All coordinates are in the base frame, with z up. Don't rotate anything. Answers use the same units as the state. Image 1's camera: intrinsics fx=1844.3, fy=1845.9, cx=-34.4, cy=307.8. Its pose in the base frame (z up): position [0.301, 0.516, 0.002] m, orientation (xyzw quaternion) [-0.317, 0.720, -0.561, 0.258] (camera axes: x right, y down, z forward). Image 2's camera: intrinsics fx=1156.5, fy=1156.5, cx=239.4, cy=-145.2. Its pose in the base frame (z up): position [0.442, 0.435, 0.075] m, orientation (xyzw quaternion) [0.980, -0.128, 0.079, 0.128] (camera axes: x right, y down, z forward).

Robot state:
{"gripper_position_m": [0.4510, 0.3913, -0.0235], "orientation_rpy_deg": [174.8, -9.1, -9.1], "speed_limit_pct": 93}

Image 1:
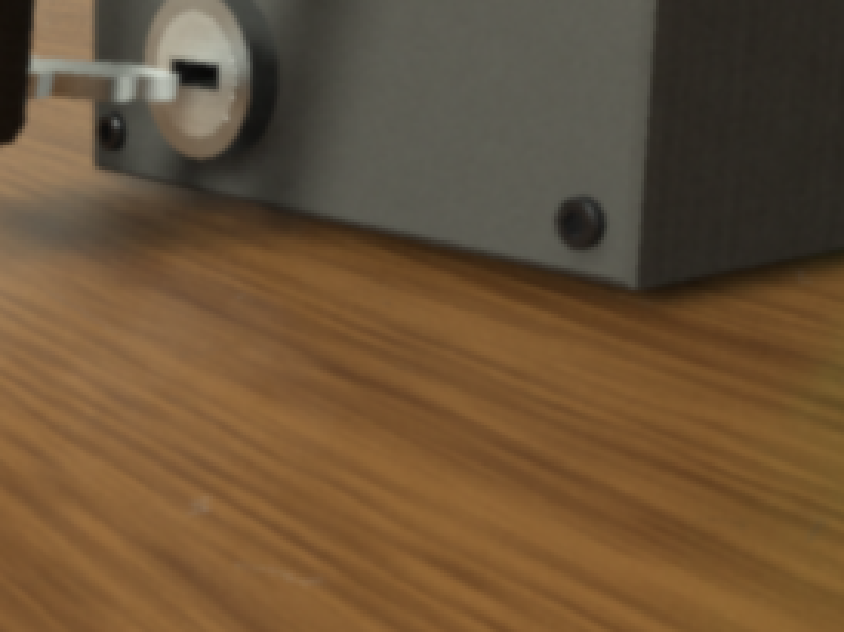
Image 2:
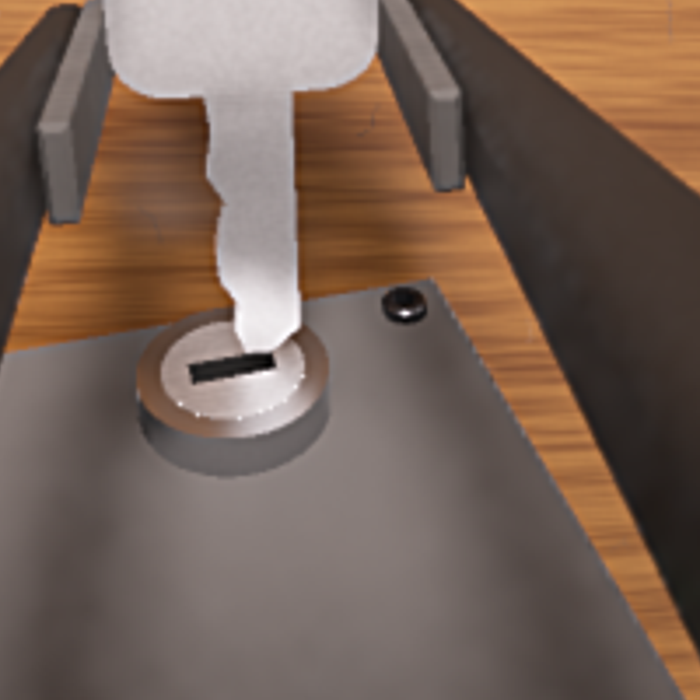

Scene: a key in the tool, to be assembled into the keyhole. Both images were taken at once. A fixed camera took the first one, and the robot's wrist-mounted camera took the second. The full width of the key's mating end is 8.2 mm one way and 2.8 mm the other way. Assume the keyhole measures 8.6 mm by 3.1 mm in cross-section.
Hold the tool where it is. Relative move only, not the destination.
[0.0000, 0.0000, 0.0000]
